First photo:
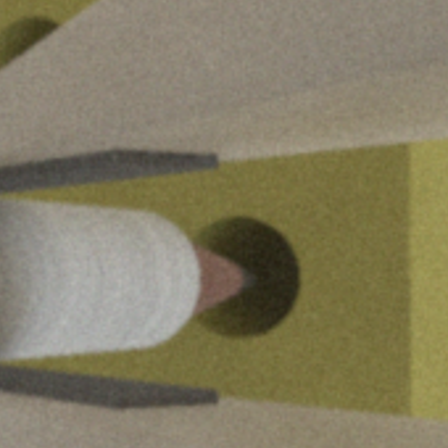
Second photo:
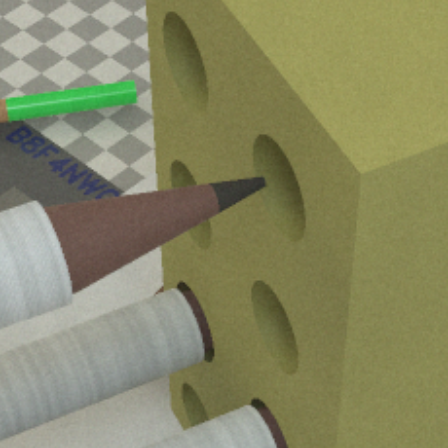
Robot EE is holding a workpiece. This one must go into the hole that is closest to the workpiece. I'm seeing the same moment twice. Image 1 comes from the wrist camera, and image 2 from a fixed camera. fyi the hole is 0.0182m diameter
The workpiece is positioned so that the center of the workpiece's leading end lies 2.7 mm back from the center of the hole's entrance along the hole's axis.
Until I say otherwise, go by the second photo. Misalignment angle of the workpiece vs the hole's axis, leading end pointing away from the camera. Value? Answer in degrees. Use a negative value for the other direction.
-1.2
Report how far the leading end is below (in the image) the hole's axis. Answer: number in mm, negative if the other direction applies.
-1.9
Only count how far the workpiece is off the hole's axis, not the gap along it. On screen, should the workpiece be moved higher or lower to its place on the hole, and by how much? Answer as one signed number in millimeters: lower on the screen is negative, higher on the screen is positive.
-1.9 mm
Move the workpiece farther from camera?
Yes
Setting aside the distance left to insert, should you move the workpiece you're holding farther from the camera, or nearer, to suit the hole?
Farther
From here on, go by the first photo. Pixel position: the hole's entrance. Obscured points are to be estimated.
(237, 277)
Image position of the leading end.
(249, 279)
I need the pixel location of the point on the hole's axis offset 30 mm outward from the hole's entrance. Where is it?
(142, 284)
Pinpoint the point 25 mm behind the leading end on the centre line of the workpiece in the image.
(172, 279)
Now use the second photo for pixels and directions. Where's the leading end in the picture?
(264, 181)
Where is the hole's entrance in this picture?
(278, 188)
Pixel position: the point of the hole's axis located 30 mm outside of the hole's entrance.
(107, 251)
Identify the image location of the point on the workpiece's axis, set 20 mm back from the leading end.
(147, 220)
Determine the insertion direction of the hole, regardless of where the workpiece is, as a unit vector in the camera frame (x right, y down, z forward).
[0.90, -0.36, 0.25]
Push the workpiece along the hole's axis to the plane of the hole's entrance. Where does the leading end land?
(279, 175)
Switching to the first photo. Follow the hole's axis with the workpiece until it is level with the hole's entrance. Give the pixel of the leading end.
(257, 278)
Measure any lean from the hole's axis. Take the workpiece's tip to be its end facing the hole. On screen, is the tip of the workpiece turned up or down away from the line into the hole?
down
